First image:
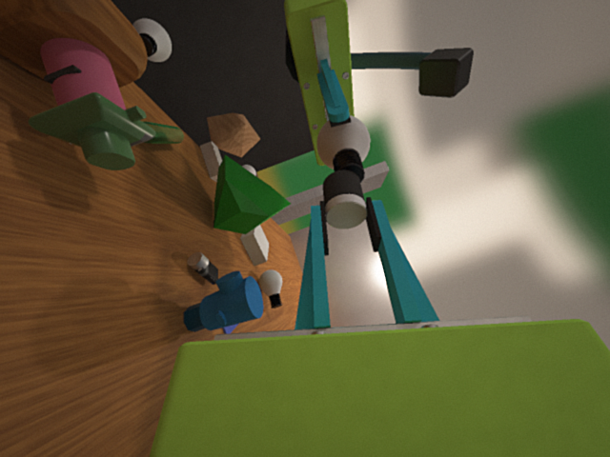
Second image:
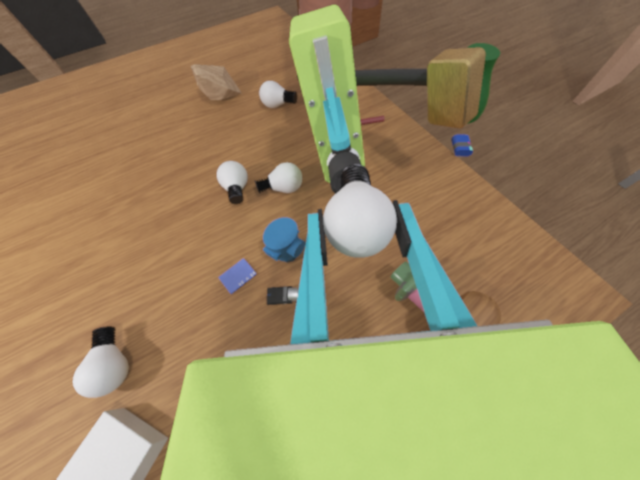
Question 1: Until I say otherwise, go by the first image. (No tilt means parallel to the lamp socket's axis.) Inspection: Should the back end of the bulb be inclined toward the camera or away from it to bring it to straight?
The back end should be inclined 5° toward the camera.

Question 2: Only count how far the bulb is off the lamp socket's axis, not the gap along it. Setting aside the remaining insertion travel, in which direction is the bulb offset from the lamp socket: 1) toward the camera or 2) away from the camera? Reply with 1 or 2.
1

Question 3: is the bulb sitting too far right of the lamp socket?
yes

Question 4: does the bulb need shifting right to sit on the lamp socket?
no
